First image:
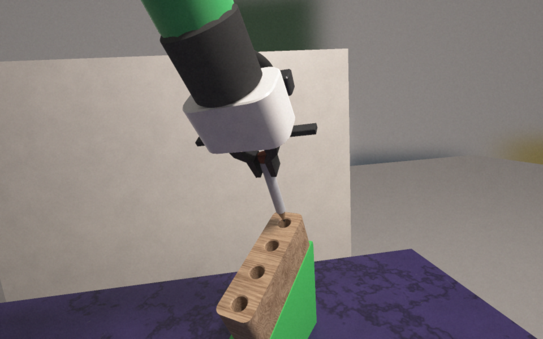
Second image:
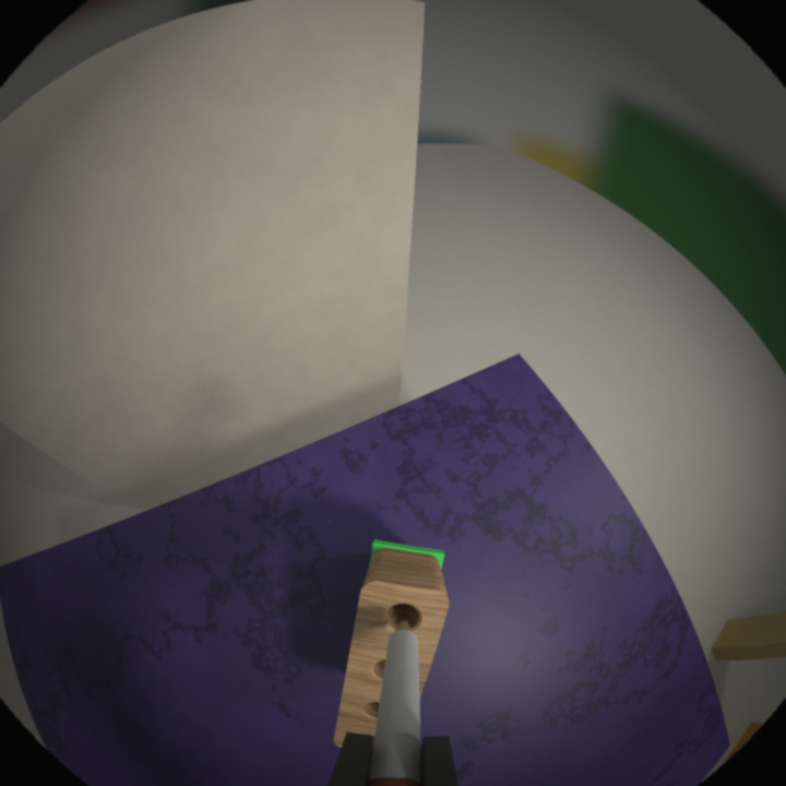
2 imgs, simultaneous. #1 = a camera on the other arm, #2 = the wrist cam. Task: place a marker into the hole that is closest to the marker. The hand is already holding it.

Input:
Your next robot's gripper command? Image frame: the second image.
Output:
It's lined up and straight, so guide it straight in.
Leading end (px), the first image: (284, 221)
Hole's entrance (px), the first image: (284, 222)
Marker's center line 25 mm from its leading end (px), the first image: (279, 205)
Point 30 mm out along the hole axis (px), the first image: (277, 203)
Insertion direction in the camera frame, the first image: [0.26, 0.82, 0.51]
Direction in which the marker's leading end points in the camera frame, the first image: [0.26, 0.82, 0.51]
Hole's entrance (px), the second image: (402, 618)
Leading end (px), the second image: (403, 619)
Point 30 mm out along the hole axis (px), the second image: (400, 657)
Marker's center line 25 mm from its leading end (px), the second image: (402, 651)
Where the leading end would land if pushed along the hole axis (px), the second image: (404, 617)
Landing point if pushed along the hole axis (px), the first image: (284, 222)
